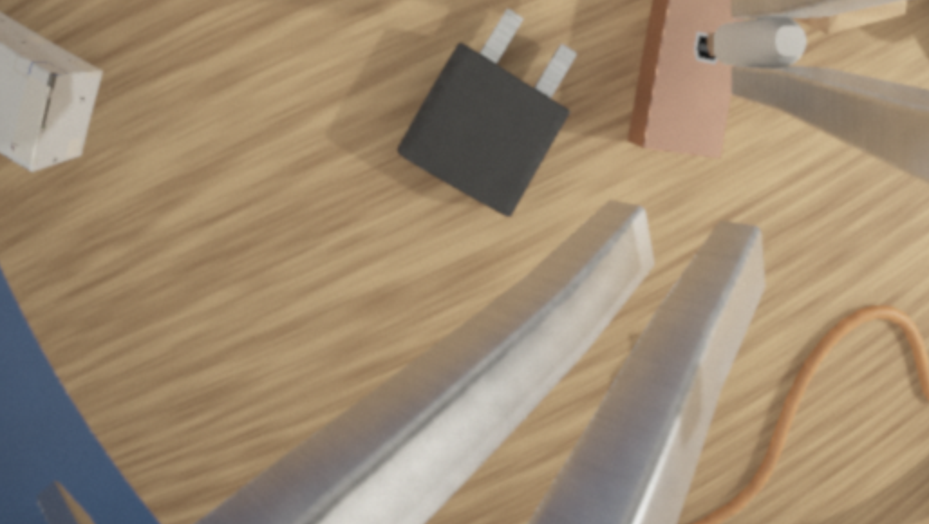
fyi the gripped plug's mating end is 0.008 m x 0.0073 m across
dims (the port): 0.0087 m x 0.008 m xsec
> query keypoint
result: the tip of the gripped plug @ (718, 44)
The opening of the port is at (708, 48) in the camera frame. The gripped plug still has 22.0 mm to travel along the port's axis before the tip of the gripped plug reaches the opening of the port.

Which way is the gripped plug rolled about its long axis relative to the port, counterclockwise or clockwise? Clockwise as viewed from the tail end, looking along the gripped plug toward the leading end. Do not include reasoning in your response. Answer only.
counterclockwise

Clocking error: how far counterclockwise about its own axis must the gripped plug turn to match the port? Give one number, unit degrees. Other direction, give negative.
-11

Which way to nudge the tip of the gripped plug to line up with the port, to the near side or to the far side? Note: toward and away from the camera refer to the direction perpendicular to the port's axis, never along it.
far side

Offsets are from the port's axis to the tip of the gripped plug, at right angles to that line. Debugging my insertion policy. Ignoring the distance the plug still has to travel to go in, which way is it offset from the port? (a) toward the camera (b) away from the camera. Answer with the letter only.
a

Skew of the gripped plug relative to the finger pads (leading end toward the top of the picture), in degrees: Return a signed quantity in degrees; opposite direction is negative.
-2
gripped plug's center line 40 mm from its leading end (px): (780, 41)
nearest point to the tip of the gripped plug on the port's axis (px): (735, 48)
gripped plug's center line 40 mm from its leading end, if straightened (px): (780, 43)
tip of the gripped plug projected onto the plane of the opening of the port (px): (692, 45)
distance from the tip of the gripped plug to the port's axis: 6.1 mm
